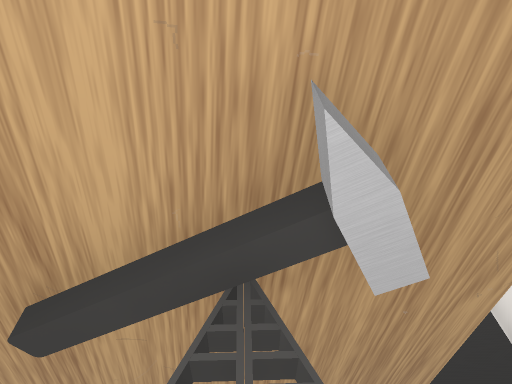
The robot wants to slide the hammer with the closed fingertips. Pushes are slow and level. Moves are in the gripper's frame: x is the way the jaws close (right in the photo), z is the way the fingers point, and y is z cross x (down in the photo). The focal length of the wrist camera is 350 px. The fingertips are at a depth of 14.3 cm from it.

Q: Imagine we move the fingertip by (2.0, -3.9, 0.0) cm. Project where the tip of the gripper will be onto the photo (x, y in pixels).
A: (299, 214)

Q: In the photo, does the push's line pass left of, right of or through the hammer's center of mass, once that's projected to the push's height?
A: Left of it

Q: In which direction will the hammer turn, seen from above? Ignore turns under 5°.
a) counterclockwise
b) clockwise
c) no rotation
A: b
